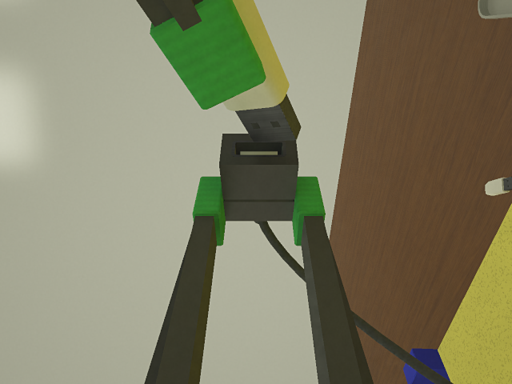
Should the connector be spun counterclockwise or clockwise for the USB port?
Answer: Counterclockwise
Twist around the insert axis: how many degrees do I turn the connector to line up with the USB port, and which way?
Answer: 21.0°, counterclockwise
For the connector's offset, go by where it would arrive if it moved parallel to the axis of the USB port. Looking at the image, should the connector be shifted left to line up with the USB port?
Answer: Yes
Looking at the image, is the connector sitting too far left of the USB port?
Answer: No
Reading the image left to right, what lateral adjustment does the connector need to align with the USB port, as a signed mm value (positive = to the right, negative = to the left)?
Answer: -4.5 mm
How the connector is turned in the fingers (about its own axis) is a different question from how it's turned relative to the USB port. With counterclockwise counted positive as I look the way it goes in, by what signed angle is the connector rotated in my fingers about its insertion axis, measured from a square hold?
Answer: -29.0°
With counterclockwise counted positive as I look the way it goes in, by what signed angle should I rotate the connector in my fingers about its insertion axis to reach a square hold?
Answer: 29.0°
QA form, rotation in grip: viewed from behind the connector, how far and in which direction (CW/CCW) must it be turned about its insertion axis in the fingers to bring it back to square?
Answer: 29.0° CCW
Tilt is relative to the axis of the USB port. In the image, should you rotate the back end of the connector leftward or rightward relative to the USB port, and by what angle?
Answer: Rightward, 23.6°
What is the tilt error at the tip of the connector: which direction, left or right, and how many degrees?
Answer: Right, 23.6°
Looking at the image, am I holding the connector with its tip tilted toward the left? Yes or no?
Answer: No
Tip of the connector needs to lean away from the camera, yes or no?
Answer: No
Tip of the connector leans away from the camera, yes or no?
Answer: Yes
